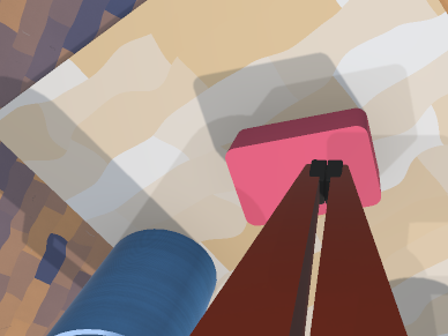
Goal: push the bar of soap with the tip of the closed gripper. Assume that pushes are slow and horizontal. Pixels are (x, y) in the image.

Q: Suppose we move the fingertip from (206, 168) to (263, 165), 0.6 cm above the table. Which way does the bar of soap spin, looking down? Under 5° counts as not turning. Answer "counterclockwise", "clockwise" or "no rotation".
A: no rotation
